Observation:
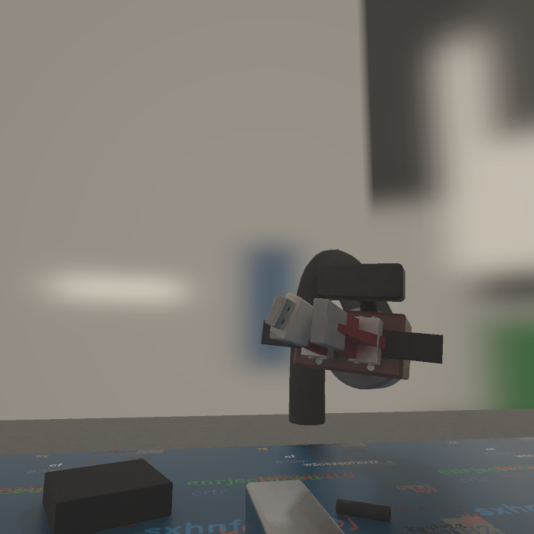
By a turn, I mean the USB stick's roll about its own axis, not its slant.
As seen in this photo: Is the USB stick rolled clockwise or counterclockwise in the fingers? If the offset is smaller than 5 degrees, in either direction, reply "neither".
Clockwise
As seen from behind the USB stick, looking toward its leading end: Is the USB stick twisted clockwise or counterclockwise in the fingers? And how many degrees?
Counterclockwise, 19 degrees
